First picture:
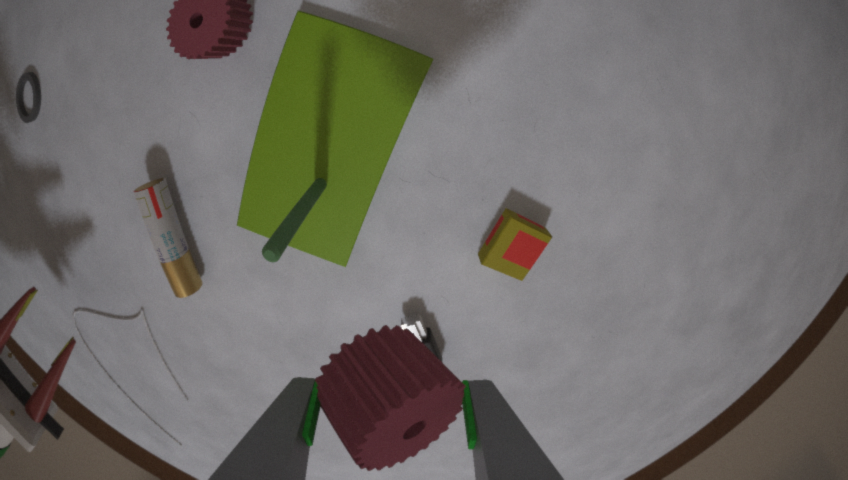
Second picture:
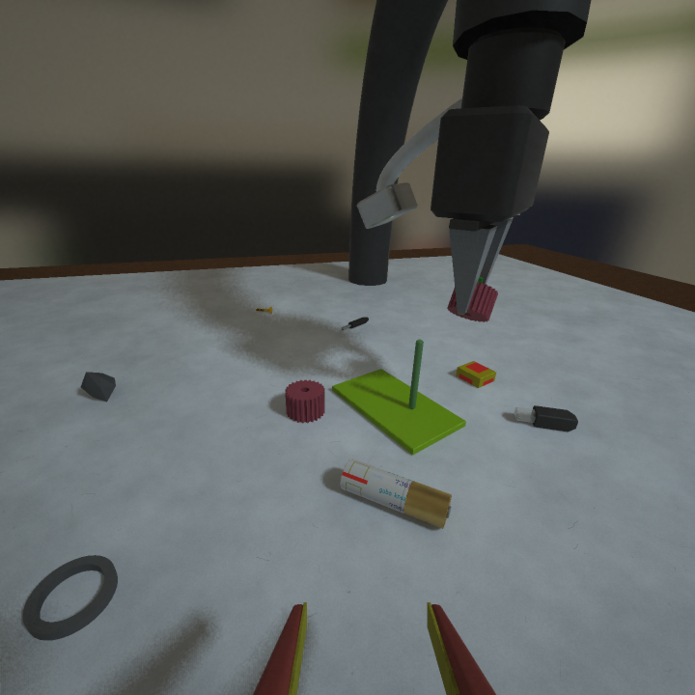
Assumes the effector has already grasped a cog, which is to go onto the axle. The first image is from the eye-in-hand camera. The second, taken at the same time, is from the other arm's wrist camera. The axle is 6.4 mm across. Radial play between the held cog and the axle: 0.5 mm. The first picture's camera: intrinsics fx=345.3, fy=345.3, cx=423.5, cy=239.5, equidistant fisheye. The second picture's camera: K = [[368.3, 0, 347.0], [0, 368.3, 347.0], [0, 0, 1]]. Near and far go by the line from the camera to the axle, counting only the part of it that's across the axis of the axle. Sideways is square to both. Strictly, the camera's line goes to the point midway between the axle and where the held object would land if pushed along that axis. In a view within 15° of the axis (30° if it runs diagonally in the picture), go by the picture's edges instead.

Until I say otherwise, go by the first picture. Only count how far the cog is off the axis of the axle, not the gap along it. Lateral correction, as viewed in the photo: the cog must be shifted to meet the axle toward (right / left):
Left
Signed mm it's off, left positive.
-39.7 mm
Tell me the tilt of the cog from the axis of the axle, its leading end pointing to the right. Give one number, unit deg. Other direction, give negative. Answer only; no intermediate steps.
-32.4
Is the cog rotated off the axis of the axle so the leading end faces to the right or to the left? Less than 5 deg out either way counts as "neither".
Left
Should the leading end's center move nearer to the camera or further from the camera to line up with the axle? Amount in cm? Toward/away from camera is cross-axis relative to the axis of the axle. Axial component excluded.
1.36 cm nearer
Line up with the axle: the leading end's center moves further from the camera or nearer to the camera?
Nearer
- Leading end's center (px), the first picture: [369, 372]
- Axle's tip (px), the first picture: [269, 255]
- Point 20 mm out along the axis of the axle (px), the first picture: [244, 294]
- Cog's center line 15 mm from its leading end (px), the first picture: [396, 408]
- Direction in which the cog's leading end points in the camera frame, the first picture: [-0.59, -0.42, 0.69]
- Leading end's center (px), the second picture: [467, 314]
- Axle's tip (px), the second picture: [419, 340]
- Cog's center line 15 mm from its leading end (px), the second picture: [473, 297]
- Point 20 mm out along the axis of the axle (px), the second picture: [422, 317]
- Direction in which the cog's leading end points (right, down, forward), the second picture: [-0.35, 0.94, -0.06]
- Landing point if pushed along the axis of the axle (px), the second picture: [464, 335]
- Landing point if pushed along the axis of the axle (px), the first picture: [374, 328]
